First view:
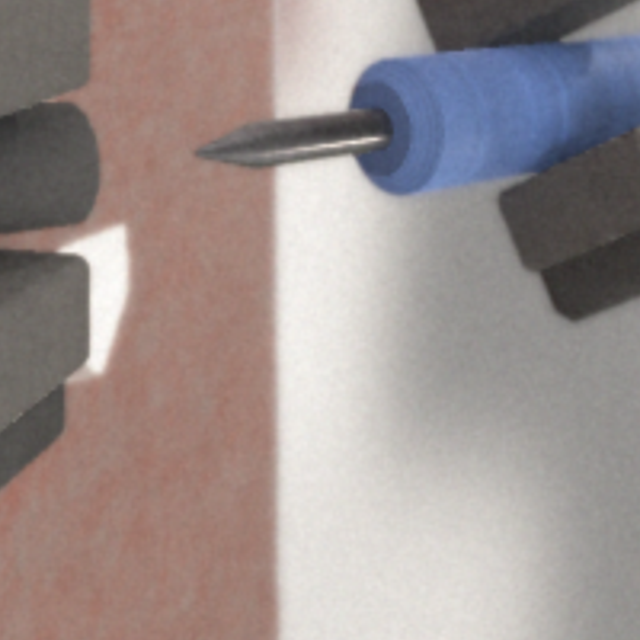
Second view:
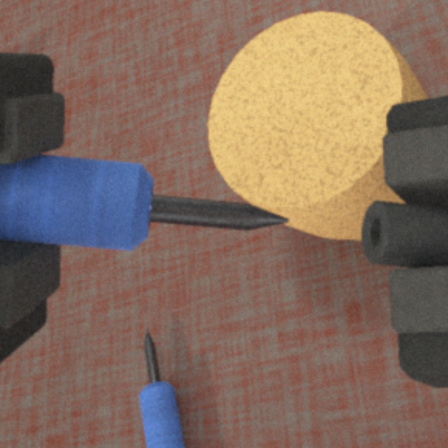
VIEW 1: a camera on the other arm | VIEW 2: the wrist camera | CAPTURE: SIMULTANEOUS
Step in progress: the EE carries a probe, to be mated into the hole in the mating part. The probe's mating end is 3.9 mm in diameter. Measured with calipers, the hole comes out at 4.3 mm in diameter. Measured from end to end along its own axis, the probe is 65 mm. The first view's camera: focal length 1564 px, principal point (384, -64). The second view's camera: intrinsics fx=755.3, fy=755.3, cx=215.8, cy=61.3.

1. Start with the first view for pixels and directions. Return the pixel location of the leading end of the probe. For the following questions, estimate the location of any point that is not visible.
(195, 153)
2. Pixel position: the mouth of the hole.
(76, 162)
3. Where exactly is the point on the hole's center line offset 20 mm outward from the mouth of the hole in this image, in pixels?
(306, 136)
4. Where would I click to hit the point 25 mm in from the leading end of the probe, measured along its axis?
(417, 123)
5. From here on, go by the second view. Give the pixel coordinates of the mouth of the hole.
(372, 231)
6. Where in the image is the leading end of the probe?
(288, 220)
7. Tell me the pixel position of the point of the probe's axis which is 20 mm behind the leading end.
(150, 208)
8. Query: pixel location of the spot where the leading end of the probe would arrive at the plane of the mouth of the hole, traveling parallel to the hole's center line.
(363, 229)
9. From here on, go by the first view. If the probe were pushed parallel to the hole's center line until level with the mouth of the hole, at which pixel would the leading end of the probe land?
(57, 169)
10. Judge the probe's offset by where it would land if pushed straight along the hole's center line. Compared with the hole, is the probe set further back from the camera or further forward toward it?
Further back
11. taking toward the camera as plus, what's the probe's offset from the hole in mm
-3.3 mm
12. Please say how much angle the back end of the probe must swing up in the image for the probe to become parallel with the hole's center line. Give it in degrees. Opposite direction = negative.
-1
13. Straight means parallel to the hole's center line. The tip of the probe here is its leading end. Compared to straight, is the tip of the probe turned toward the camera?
Yes
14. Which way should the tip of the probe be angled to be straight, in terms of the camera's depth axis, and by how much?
Away from the camera, 8°
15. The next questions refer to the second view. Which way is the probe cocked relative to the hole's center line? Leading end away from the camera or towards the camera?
towards
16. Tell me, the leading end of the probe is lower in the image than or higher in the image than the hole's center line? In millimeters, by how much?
0.1 mm higher
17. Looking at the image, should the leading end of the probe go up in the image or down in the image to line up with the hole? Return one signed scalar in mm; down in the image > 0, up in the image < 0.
0.1
